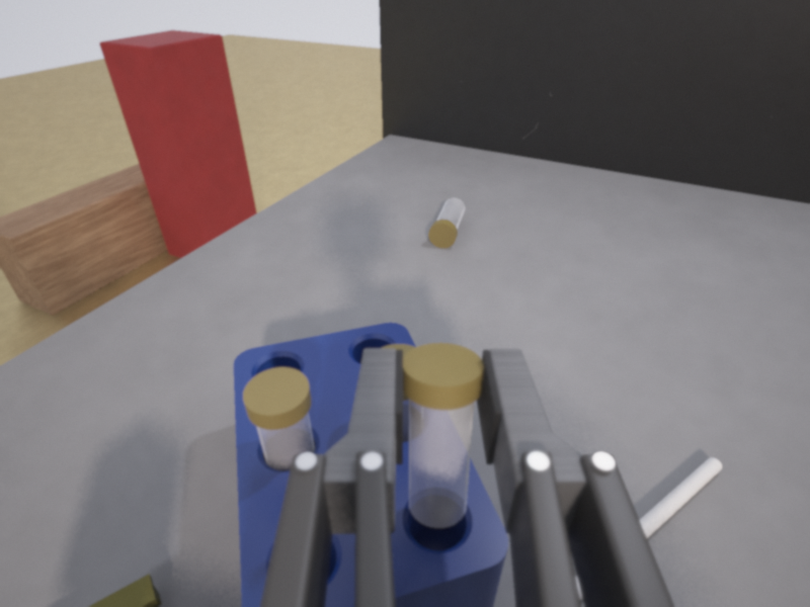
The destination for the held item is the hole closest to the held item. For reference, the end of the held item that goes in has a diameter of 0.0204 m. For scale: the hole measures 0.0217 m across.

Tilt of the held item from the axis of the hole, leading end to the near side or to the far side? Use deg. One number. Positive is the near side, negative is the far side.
11
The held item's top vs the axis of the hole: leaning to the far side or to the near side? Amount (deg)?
11° to the far side
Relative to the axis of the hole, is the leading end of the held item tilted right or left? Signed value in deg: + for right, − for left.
1
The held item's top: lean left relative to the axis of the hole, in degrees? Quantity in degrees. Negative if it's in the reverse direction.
1
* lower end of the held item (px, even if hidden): (437, 505)
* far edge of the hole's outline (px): (439, 492)
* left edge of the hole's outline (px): (407, 515)
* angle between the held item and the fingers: 101°
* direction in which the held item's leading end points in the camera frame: [0.00, 0.90, 0.43]
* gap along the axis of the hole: 0.79 cm
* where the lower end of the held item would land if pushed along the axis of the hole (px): (436, 517)
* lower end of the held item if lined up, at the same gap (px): (438, 506)
